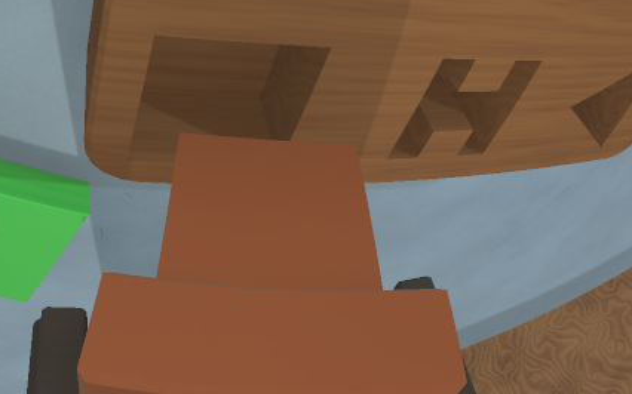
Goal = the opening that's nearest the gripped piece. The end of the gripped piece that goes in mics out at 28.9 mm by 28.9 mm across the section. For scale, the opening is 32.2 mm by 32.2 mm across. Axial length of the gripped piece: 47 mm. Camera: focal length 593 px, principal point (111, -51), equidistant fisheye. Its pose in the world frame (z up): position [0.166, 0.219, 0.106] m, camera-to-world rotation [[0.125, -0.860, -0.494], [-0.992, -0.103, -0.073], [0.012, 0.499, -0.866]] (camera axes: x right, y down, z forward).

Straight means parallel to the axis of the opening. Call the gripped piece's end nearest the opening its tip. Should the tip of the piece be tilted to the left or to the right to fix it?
The tip should be tilted to the left.

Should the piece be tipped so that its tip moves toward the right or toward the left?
Its tip should move toward the left.

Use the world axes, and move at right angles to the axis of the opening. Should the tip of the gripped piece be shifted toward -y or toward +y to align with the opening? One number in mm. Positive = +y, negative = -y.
4.5

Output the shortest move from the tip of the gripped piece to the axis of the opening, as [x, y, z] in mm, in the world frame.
[5.5, 4.5, 0.0]

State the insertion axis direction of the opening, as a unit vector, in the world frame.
[0.00, 0.00, -1.00]

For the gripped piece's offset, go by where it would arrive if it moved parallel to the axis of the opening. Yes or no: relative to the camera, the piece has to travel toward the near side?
Yes

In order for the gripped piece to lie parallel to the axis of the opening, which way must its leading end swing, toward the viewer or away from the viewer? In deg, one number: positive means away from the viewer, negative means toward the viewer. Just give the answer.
-10

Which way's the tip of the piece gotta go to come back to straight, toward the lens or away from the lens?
Toward

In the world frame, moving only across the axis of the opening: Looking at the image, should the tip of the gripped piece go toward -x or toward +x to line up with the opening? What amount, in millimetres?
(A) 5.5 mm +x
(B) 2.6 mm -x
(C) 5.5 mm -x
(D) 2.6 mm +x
A

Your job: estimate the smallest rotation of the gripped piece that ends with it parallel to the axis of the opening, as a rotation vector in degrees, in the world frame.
[12, -5, 0]

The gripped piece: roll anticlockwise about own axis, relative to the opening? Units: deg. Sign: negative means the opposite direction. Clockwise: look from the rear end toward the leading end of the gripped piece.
8

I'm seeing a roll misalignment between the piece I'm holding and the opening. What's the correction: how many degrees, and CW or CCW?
8° CW
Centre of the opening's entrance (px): (224, 108)
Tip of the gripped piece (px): (256, 200)
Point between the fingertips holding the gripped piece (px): (238, 334)
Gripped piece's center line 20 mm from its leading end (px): (254, 293)
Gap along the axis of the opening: 17.3 mm
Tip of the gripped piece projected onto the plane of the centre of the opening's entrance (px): (239, 129)
